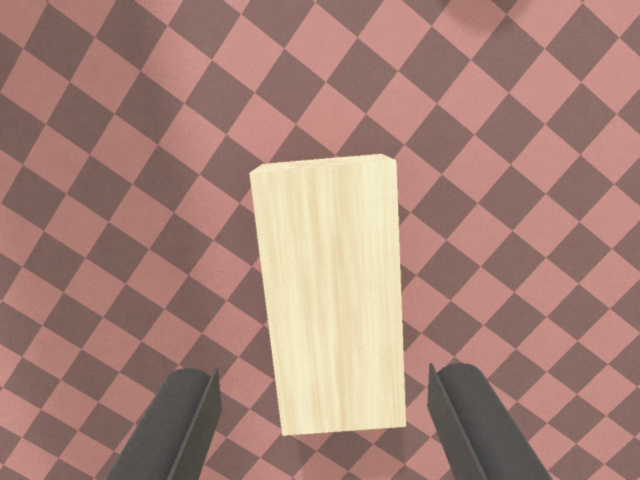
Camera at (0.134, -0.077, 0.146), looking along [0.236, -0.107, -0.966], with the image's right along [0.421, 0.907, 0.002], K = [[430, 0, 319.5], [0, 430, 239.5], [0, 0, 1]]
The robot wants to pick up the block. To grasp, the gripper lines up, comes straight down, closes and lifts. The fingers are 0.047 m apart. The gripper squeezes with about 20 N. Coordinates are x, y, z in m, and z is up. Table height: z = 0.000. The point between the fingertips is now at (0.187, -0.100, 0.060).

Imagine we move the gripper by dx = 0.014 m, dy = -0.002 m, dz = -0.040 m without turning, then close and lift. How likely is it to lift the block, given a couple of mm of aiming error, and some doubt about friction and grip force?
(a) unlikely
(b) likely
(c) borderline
b

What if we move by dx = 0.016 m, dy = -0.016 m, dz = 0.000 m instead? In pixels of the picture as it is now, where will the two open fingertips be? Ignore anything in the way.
(192, 468) and (389, 464)

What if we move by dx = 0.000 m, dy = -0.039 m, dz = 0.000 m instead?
(76, 449) and (275, 445)
